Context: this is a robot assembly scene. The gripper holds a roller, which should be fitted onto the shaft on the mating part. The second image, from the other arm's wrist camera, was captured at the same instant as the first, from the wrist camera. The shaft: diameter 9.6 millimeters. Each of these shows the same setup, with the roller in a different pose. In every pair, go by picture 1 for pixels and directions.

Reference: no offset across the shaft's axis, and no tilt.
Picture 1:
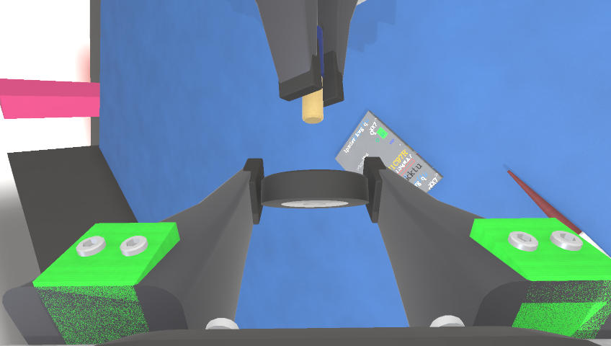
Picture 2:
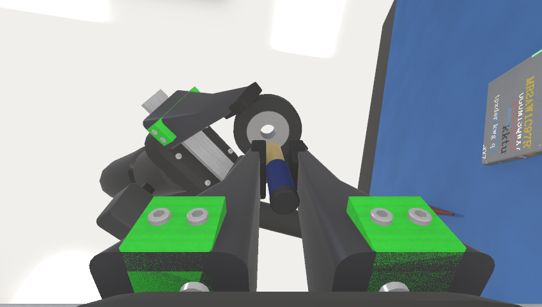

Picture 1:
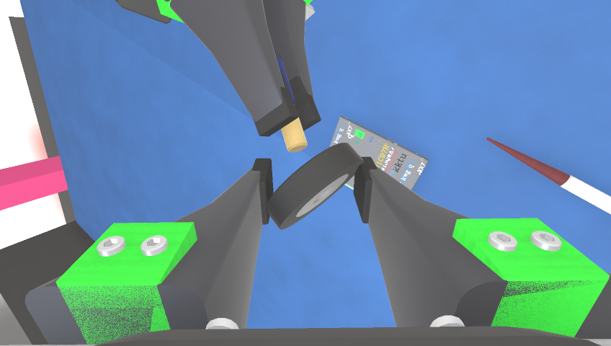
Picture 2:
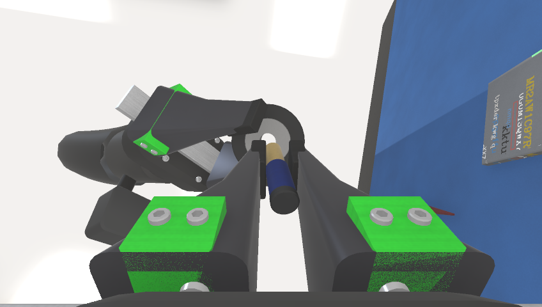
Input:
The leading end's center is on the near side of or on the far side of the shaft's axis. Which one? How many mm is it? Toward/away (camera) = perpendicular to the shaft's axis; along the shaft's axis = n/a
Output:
1.9 mm to the near side

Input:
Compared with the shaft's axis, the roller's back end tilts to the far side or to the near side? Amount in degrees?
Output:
1 degree to the near side

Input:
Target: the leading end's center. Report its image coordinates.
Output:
(307, 177)

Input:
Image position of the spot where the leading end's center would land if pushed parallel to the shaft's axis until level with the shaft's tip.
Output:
(297, 147)

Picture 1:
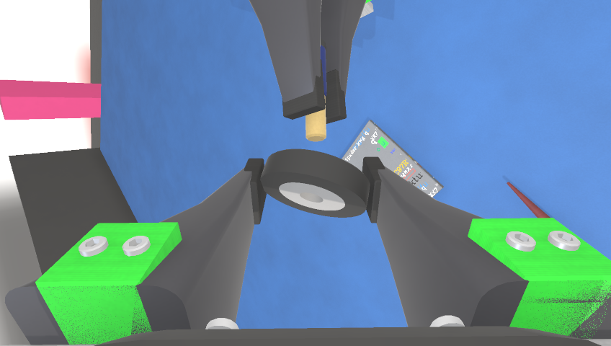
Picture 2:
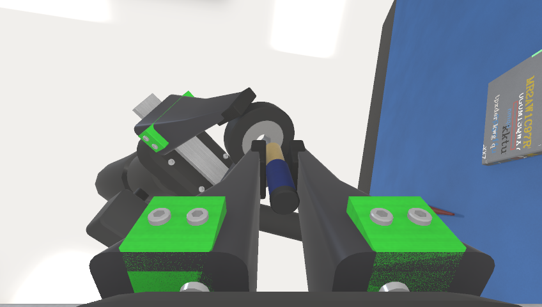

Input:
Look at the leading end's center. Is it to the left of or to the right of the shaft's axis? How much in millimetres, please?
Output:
0.2 mm right

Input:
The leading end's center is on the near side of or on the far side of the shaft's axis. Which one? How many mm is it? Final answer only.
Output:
4.7 mm to the near side

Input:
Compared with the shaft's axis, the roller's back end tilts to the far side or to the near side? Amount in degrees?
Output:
13 degrees to the near side

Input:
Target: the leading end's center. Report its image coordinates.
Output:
(317, 175)

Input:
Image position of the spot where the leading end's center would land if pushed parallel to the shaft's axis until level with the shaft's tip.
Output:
(316, 135)

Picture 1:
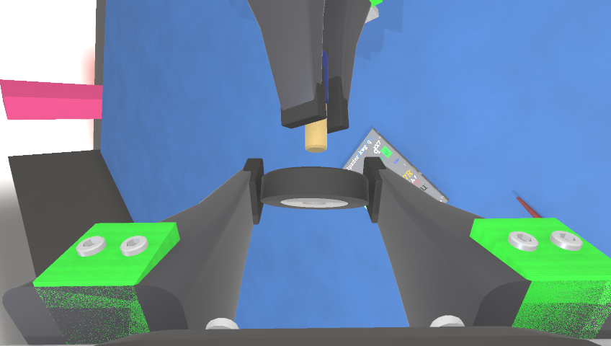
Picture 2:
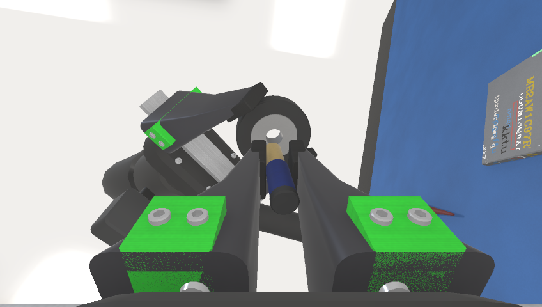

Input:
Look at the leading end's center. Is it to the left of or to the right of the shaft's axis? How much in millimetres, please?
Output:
0.6 mm left

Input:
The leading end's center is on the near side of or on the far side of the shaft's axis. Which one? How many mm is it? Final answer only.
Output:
3.4 mm to the far side

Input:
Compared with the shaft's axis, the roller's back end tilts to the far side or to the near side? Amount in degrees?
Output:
1 degree to the near side

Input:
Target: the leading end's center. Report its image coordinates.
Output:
(314, 179)

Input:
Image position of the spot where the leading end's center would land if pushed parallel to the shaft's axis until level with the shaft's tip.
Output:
(314, 152)

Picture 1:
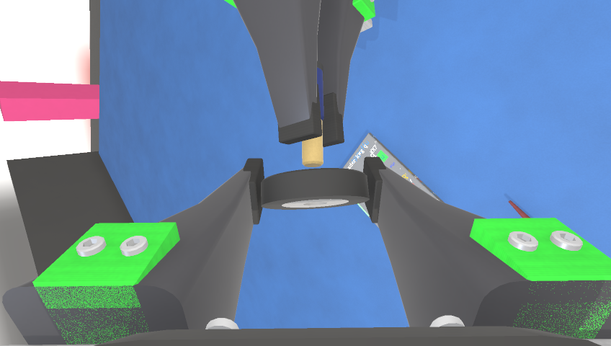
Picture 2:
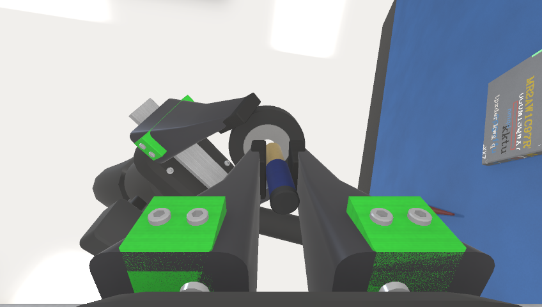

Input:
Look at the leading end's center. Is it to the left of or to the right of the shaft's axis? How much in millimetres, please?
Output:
0.2 mm right

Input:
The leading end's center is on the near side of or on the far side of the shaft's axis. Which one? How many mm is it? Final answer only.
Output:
2.9 mm to the near side

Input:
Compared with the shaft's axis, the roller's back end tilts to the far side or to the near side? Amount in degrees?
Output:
1 degree to the near side

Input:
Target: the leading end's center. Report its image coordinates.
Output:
(313, 180)

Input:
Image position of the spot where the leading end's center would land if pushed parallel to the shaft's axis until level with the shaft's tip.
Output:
(313, 163)
